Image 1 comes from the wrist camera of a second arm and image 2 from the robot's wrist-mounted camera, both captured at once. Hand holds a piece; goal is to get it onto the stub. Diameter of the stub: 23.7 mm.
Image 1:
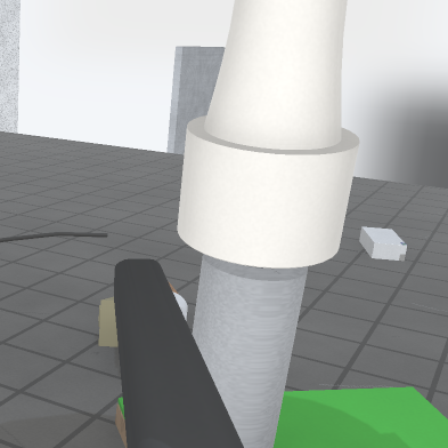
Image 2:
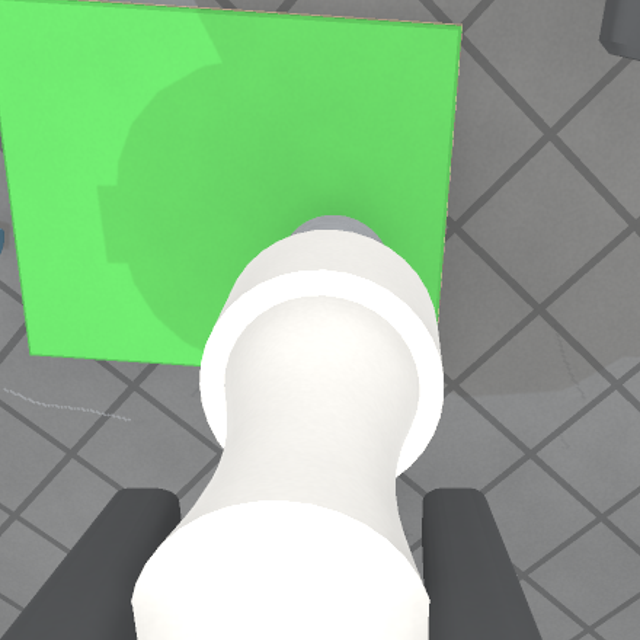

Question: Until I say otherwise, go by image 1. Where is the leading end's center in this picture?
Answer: (256, 236)
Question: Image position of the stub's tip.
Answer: (256, 252)
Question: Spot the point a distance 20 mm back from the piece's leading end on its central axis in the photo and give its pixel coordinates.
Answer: (269, 145)
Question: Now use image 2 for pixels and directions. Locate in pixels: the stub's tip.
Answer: (309, 363)
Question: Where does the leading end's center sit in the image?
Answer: (330, 337)
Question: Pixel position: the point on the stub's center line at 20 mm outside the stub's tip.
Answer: (295, 413)
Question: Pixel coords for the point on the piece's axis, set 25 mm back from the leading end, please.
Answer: (321, 396)
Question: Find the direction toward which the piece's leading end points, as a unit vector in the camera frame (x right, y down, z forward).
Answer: [0.00, -0.48, 0.88]
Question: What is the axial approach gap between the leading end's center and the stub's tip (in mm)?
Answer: 7 mm
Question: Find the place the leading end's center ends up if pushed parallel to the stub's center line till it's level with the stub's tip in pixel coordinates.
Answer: (334, 322)
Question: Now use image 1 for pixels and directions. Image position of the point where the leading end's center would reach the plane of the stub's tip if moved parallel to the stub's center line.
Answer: (251, 264)
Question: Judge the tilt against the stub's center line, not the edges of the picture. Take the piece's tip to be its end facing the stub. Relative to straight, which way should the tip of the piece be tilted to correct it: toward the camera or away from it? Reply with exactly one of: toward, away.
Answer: toward
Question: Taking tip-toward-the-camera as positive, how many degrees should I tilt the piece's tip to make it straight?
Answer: 3 degrees
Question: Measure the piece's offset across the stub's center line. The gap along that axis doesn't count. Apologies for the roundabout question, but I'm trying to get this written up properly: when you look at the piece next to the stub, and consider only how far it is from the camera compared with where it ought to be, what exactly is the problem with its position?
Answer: It's too close to the camera
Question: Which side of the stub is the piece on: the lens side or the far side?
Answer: the lens side
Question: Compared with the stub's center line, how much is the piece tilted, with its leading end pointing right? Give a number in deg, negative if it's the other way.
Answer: 1
